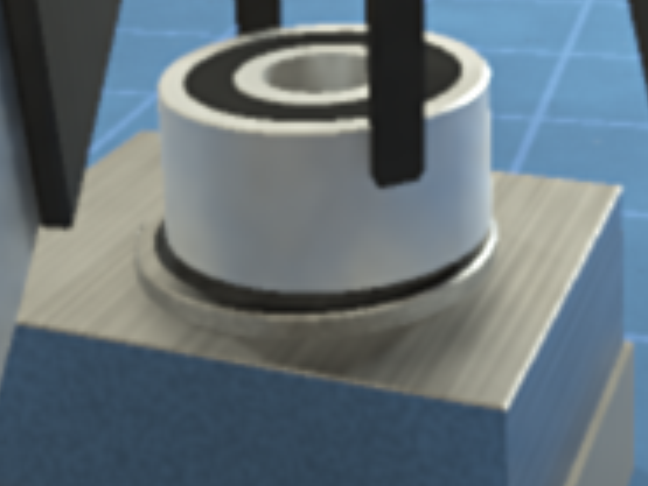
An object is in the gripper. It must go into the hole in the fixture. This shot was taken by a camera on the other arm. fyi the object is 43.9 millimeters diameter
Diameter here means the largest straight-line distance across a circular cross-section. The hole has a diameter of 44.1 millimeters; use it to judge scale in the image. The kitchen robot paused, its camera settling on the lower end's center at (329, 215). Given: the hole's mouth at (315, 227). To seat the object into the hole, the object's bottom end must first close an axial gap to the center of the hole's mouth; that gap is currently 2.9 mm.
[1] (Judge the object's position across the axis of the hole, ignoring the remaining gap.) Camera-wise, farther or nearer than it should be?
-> Nearer
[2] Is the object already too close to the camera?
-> Yes
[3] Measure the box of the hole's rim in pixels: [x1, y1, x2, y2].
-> [154, 164, 475, 305]
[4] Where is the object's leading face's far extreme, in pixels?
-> (326, 154)
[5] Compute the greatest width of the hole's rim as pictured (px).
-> 322 px
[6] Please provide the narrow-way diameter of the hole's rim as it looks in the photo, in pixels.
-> 140 px
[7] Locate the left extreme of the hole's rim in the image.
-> (154, 236)
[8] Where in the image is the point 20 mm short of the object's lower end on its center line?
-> (323, 73)
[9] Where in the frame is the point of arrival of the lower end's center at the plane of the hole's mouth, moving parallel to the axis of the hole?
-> (330, 235)
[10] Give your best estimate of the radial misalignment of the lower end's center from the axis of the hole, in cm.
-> 0.34 cm
